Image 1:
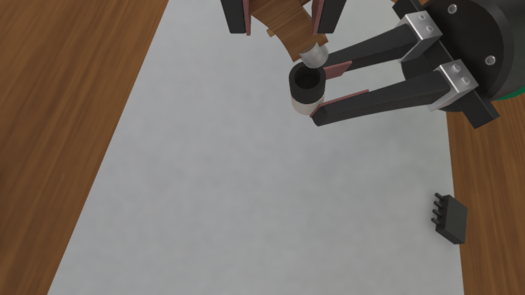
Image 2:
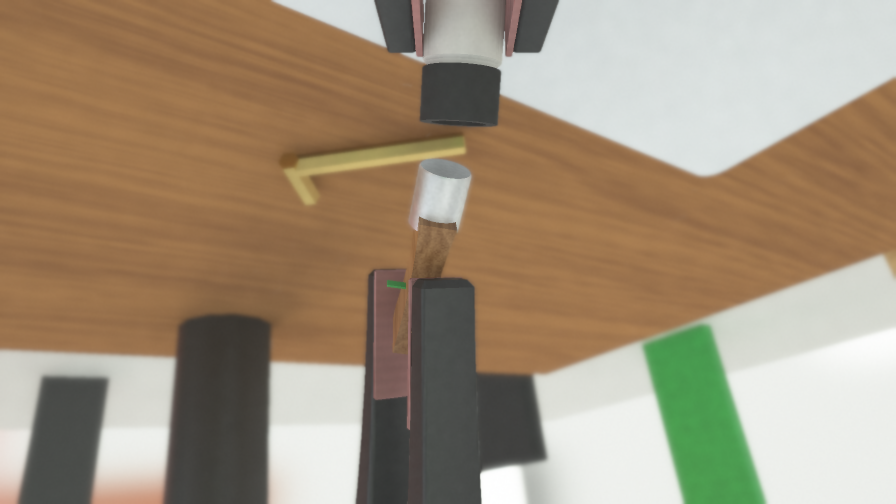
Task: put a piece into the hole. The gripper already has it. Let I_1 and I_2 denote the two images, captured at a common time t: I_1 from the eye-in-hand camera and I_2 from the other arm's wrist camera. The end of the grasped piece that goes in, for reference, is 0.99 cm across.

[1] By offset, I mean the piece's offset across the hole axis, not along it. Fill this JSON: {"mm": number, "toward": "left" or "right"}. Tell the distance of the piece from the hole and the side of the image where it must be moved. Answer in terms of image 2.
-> {"mm": 1.9, "toward": "right"}
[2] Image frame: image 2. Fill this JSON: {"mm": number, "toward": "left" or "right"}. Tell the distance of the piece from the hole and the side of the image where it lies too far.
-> {"mm": 1.9, "toward": "left"}
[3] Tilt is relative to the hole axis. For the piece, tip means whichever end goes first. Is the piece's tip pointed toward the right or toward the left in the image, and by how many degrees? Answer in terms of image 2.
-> Toward the right, 9.1°
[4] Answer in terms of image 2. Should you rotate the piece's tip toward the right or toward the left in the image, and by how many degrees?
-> Toward the left, 9.1°
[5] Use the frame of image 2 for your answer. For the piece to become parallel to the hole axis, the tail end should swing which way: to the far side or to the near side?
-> Near side
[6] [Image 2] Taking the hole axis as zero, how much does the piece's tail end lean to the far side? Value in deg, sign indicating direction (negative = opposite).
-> 19.7
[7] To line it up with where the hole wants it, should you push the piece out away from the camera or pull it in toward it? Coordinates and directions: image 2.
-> Push out
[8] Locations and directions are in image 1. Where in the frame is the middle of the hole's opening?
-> (307, 77)
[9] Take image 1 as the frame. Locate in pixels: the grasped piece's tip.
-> (316, 56)
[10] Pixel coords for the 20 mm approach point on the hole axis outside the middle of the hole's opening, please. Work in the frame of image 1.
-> (306, 49)
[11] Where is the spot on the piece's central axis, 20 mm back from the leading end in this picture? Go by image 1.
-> (294, 27)
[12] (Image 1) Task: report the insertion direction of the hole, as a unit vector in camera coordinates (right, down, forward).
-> [0.14, 0.28, 0.95]
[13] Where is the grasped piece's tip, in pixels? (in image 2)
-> (445, 168)
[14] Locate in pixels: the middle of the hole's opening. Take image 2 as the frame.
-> (458, 123)
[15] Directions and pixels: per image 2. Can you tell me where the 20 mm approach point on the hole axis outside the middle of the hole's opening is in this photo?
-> (452, 227)
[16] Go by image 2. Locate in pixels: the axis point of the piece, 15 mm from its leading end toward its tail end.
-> (430, 239)
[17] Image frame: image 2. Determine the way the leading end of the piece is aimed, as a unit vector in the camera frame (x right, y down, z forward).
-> [0.21, -0.86, -0.47]
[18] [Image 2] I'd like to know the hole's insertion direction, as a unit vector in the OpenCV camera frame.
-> [0.06, -0.99, -0.15]
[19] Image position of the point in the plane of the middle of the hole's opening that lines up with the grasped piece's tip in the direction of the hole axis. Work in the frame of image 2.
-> (448, 120)
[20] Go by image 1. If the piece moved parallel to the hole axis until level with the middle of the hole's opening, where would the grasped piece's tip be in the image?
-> (316, 68)
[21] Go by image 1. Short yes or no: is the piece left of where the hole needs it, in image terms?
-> No
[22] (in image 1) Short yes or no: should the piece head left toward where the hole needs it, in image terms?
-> Yes
